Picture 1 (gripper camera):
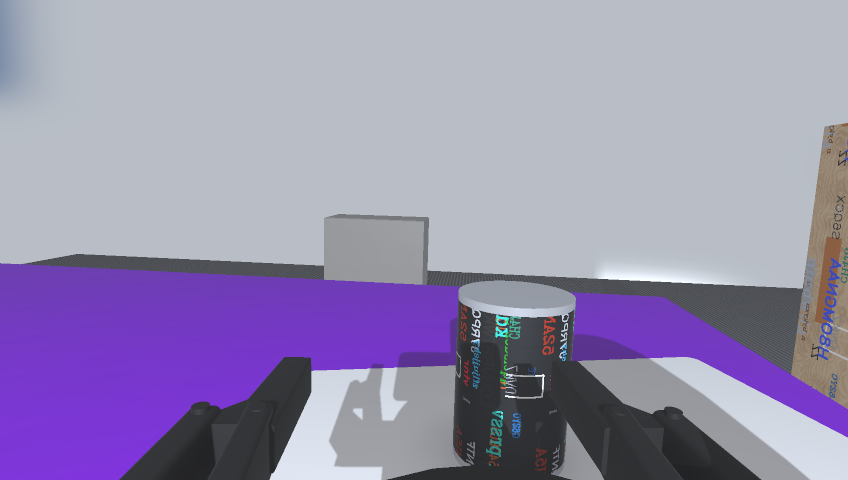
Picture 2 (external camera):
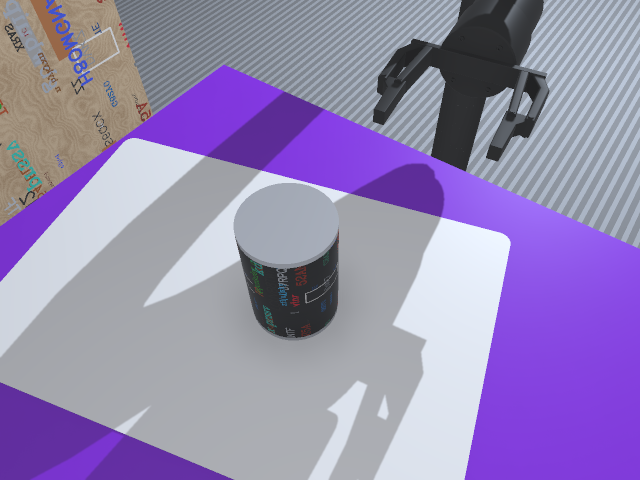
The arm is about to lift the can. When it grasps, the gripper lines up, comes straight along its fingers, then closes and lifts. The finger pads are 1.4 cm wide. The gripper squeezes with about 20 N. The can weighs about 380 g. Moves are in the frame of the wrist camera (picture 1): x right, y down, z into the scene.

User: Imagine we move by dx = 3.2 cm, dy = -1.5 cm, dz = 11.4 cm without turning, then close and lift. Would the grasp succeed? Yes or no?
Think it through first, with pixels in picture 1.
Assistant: Open fingertips: [409, 295] and [552, 298]
Their height above the table: 11.1 cm
Way in: a finger hits the can at [559, 306].
Answer: No

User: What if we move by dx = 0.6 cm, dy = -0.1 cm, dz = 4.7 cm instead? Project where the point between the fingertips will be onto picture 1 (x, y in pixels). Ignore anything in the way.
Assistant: [444, 344]

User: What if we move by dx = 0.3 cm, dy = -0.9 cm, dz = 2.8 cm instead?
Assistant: [439, 335]

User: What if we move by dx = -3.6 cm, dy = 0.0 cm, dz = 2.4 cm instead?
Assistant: [344, 360]

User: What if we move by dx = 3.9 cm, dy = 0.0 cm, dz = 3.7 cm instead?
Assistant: [519, 352]

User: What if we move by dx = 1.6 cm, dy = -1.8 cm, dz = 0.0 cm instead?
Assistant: [475, 328]

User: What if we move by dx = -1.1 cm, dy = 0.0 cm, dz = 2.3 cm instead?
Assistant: [404, 360]

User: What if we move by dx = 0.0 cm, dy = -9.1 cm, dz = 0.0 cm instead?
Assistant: [432, 126]
